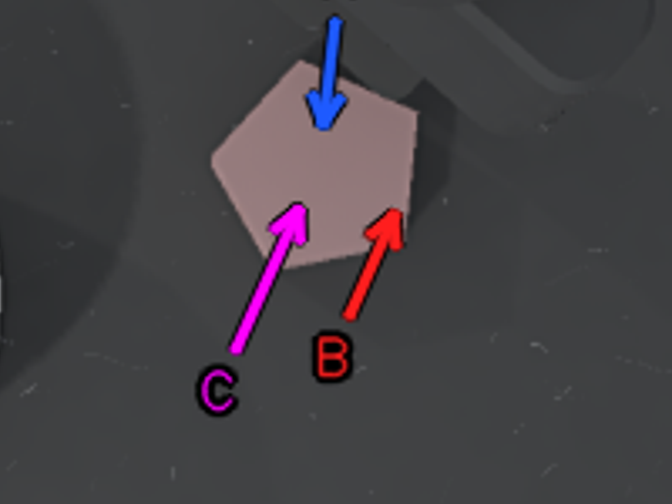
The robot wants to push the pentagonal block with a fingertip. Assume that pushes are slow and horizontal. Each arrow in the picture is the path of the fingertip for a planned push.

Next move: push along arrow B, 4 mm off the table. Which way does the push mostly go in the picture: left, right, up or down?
up

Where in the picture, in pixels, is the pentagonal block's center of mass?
[318, 171]

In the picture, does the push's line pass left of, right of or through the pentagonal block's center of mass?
Right of it

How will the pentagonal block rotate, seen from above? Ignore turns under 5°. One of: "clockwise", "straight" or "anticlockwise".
anticlockwise
